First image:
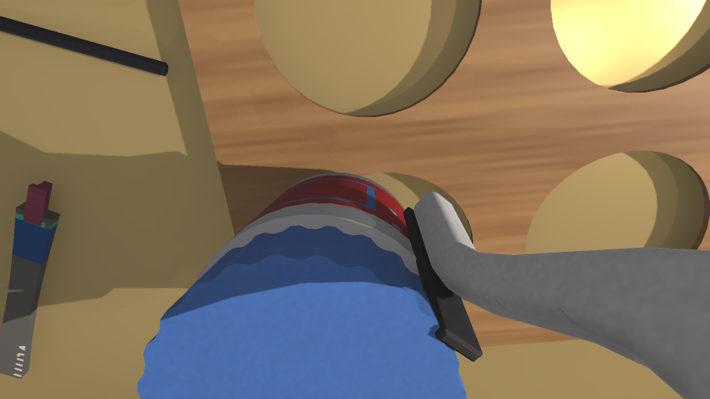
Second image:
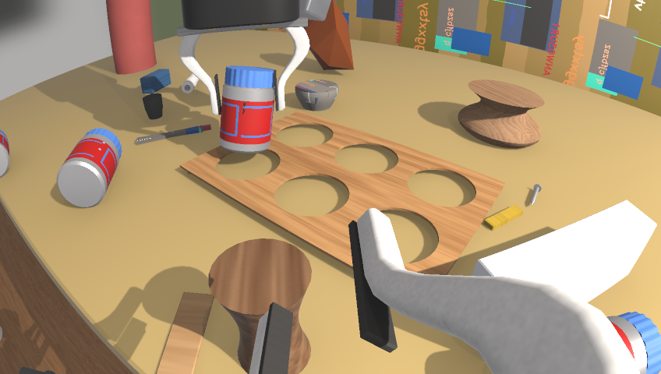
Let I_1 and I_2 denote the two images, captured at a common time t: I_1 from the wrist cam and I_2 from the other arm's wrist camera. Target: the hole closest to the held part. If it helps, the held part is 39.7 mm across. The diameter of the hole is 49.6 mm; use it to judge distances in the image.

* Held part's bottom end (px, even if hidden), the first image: [338, 247]
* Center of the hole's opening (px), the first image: [384, 255]
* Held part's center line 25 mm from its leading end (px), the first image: [329, 286]
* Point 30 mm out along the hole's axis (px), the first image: [395, 331]
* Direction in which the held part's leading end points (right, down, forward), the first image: [0.03, -0.20, 0.98]
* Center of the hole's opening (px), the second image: [247, 162]
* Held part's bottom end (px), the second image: [244, 146]
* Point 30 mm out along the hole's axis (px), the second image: [243, 126]
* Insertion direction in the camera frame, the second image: [-0.01, 0.83, 0.55]
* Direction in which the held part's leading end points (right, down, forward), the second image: [-0.14, 0.92, 0.37]
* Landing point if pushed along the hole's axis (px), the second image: [245, 153]
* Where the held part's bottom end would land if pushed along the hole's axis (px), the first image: [338, 234]
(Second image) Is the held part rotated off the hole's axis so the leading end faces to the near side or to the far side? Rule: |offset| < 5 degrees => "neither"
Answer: Near side
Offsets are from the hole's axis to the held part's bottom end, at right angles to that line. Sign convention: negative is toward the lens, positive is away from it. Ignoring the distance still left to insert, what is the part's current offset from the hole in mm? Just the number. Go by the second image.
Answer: 14
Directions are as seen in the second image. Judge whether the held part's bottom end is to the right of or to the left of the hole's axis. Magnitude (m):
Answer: Left, 0.001 m
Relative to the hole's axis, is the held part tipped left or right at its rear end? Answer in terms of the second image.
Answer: Right
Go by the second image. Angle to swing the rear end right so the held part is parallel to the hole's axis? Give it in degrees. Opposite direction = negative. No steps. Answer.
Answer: -10
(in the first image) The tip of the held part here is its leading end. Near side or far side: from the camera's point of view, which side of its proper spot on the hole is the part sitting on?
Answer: Near side
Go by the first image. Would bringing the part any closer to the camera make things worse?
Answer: Yes
